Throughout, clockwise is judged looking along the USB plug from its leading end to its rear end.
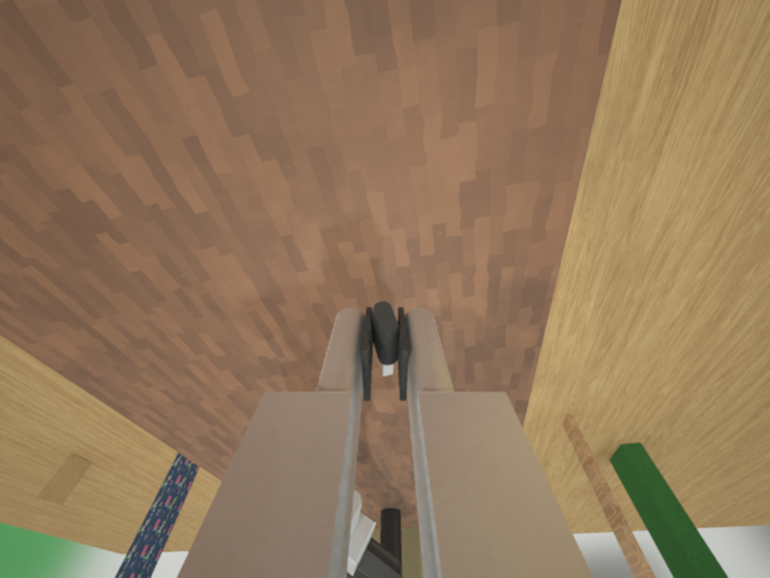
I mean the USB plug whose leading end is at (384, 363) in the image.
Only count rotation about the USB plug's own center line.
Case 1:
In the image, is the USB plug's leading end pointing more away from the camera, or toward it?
Away
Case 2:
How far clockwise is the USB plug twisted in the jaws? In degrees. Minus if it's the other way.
+15.6
